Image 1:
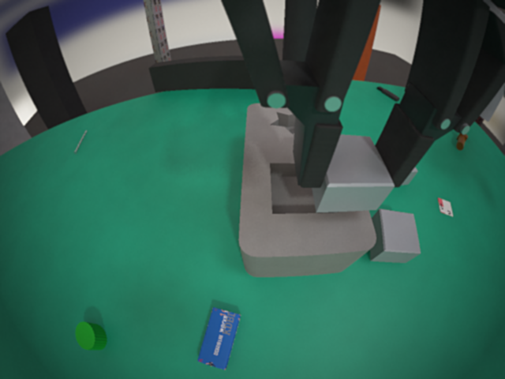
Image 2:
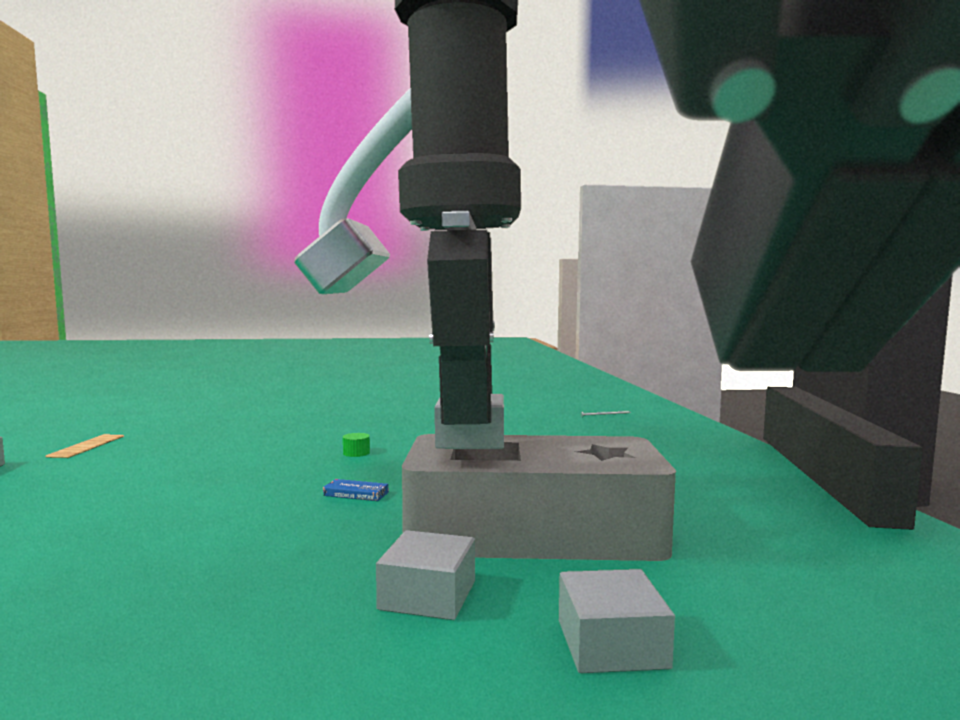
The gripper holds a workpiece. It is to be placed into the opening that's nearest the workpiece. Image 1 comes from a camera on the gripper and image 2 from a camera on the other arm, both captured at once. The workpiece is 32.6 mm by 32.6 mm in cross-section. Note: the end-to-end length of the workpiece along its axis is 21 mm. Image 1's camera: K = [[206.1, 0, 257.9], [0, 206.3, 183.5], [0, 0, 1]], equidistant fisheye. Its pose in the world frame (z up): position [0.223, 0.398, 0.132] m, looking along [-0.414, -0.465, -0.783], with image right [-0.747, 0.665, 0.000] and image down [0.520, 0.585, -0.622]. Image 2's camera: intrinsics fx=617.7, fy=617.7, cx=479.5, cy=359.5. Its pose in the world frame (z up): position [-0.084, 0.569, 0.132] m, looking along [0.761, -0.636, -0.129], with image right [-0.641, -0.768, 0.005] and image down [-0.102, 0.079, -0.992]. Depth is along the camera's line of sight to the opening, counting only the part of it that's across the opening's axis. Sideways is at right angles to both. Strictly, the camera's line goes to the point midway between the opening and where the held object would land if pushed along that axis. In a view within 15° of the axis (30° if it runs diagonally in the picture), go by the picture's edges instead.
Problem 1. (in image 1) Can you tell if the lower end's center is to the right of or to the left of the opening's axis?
Right
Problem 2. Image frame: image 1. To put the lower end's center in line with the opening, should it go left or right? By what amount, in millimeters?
Left, 19.3 mm
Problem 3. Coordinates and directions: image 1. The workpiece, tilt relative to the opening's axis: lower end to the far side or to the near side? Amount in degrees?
Far side, 1 degree
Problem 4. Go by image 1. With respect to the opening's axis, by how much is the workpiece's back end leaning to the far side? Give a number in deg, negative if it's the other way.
-1
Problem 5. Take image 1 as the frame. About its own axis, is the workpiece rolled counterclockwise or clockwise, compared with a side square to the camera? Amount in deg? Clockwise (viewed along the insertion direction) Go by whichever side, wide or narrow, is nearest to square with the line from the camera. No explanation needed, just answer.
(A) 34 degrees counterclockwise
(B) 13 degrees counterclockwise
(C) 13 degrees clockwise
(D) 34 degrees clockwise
A
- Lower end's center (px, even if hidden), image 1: (340, 185)
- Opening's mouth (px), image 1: (302, 186)
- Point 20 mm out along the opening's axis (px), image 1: (308, 160)
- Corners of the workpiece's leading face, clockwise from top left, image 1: (307, 163), (357, 164), (373, 209), (317, 211)
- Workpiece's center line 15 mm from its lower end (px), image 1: (349, 165)
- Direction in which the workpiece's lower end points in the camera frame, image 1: [0.01, 0.62, 0.79]
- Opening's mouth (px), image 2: (486, 450)
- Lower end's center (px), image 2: (470, 440)
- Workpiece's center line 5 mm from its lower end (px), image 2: (470, 431)
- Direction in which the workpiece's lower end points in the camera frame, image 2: [0.00, 0.99, 0.12]
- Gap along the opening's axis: 10.0 mm
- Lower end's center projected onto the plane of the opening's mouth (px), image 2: (470, 460)
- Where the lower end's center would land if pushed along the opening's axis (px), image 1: (334, 196)
